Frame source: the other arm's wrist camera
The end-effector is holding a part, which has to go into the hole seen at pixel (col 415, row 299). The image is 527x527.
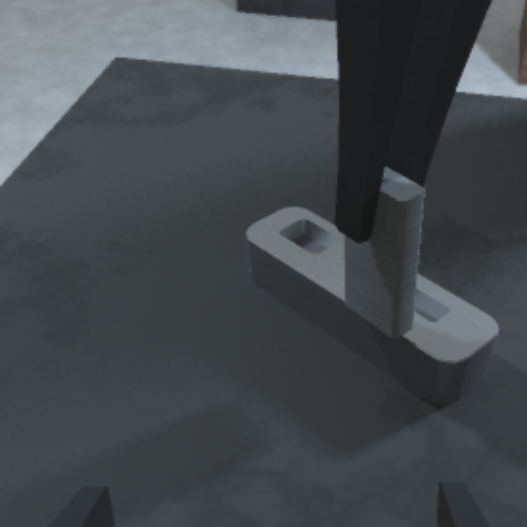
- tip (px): (378, 315)
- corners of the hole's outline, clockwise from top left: (378, 289), (397, 277), (452, 310), (434, 323)
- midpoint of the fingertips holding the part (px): (372, 230)
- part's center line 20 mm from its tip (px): (380, 262)
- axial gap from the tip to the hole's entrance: 0.0042 m
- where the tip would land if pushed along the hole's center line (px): (377, 325)
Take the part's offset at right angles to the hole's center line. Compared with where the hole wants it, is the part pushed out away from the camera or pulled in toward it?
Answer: Pulled in
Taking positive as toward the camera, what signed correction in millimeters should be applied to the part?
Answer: -14.9 mm
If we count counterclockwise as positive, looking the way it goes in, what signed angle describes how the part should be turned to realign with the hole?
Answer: 4°
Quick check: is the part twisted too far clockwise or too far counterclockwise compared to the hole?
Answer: clockwise
